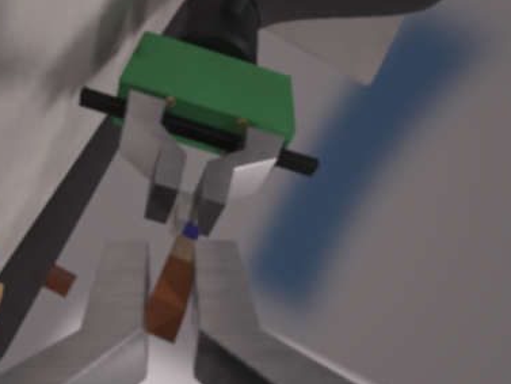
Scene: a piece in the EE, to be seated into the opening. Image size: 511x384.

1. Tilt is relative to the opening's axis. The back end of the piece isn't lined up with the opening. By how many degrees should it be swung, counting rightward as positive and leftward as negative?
+6.6°
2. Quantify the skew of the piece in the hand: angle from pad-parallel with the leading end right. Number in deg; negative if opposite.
+9.1
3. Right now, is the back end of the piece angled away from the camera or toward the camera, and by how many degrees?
Toward the camera, 7.5 degrees
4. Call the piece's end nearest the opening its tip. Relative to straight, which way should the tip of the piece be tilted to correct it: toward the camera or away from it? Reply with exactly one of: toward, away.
toward
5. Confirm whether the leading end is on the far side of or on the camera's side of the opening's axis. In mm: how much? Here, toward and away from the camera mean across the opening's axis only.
1 mm to the camera's side
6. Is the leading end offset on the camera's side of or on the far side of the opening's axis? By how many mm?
1 mm to the camera's side
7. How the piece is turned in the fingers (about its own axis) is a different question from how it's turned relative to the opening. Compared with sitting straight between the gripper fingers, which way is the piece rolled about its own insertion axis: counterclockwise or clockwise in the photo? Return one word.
clockwise
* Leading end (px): x=191, y=232
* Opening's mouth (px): x=182, y=227
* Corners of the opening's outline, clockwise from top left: x=177, y=218, x=192, y=222, x=187, y=236, x=172, y=232
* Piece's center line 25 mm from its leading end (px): x=180, y=263
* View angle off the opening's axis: 25.7 deg
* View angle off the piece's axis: 19.7 deg
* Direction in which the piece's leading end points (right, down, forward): [0.15, -0.08, 0.99]
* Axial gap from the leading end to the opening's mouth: 4 mm
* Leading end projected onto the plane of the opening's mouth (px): x=191, y=226
